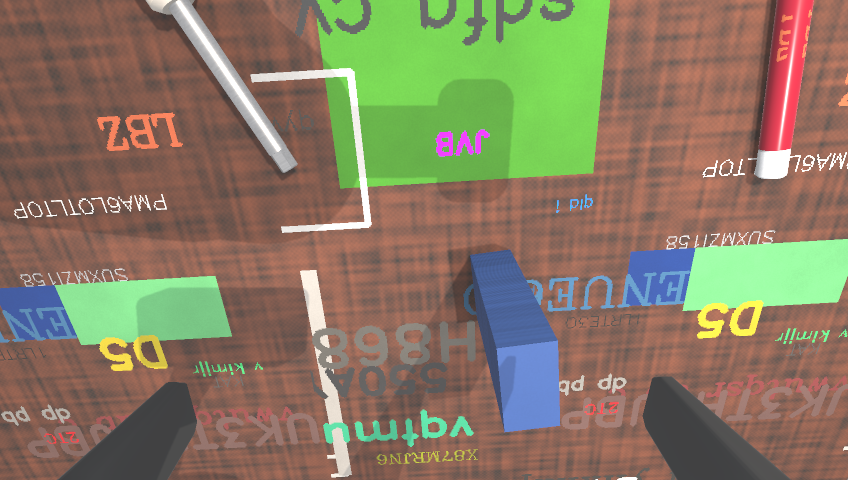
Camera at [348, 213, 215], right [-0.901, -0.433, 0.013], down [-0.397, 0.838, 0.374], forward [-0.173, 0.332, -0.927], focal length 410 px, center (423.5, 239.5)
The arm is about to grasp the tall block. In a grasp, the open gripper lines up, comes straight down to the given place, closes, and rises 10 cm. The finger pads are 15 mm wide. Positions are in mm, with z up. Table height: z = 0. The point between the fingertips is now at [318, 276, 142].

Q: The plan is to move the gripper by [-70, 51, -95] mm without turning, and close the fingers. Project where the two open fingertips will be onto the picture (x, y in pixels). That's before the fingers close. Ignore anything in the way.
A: [399, 380] and [600, 377]

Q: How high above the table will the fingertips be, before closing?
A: 46 mm

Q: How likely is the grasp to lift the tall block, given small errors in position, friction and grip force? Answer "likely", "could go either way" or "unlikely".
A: could go either way
